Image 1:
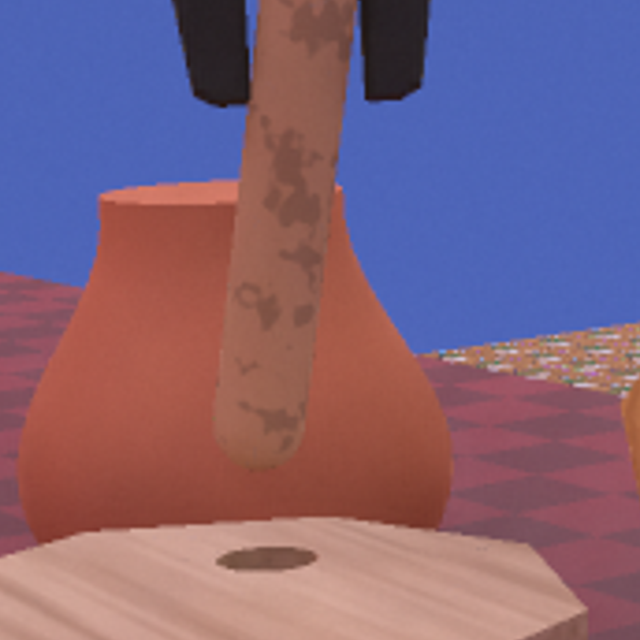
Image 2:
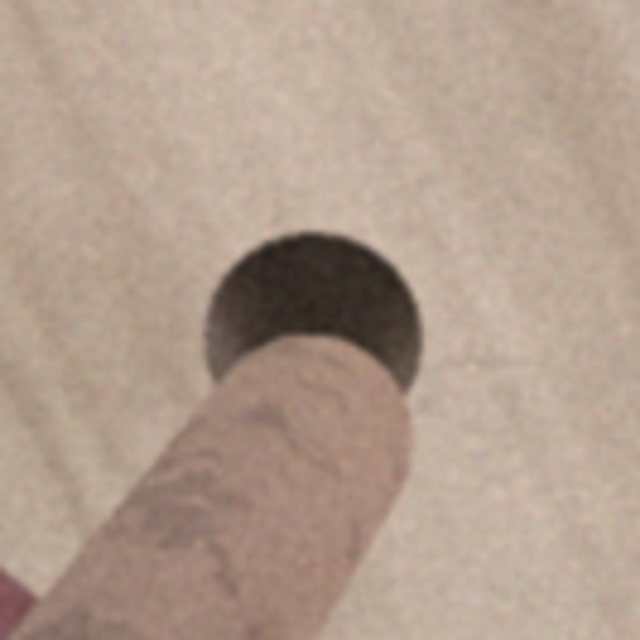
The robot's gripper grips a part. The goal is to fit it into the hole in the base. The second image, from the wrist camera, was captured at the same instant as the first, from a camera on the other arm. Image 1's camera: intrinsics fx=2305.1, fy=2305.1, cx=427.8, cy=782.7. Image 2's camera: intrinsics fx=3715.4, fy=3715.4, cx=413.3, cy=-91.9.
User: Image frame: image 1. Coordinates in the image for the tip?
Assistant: (253, 468)

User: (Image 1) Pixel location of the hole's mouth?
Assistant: (267, 559)

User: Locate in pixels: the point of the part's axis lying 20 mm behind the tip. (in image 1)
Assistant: (275, 282)

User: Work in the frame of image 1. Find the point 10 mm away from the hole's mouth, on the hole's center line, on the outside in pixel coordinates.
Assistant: (262, 468)

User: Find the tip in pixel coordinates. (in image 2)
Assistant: (327, 414)

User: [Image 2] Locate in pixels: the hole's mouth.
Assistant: (313, 339)

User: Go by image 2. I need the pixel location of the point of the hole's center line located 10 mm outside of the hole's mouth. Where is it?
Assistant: (307, 393)

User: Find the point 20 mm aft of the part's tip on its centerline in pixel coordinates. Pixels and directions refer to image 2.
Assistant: (237, 543)

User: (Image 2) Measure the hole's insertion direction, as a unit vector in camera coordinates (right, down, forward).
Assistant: [0.00, -0.15, 0.99]

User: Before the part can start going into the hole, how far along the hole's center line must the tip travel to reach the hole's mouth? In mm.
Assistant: 9.8 mm

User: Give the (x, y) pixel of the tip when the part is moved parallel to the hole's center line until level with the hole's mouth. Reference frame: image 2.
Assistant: (331, 359)

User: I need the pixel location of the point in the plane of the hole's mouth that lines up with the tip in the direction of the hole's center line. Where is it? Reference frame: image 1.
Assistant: (258, 557)

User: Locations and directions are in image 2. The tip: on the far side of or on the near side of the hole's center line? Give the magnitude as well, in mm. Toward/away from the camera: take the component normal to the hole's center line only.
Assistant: 1.0 mm to the far side

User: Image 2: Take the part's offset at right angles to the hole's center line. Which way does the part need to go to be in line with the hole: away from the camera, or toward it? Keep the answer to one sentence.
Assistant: It needs to go toward the camera.

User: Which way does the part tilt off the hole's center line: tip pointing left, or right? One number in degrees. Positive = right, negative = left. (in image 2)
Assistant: +9.6

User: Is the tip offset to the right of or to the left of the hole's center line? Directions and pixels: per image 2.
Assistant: Right

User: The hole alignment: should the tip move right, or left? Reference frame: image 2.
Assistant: Left
